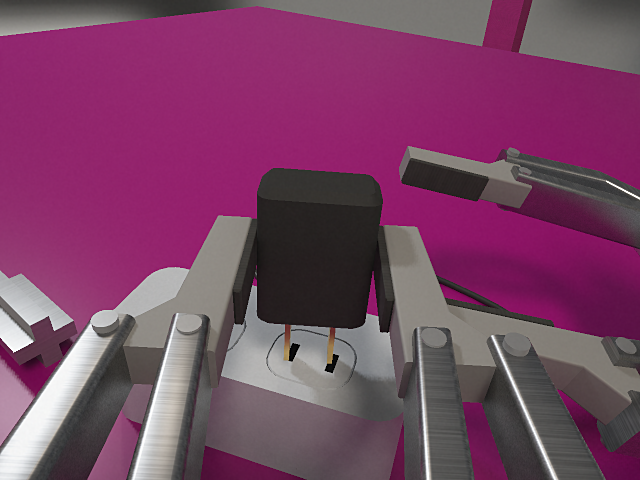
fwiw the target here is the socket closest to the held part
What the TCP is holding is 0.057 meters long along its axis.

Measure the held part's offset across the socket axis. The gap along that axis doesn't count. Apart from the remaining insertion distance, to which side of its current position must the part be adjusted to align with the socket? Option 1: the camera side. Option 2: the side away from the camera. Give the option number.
2

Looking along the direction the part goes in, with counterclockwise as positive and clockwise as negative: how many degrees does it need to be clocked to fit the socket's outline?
-16.0°

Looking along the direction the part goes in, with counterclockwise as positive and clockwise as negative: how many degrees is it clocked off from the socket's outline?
16.0°

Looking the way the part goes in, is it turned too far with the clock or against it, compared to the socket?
Against it

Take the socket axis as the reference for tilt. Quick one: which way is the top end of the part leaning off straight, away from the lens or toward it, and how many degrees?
Away from the lens, 3.5°

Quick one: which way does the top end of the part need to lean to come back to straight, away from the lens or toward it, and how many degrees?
Toward the lens, 3.5°

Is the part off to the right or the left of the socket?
It's off to the left.

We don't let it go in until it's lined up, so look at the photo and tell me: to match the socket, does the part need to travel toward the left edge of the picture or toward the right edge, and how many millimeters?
Toward the right edge, 1.2 mm
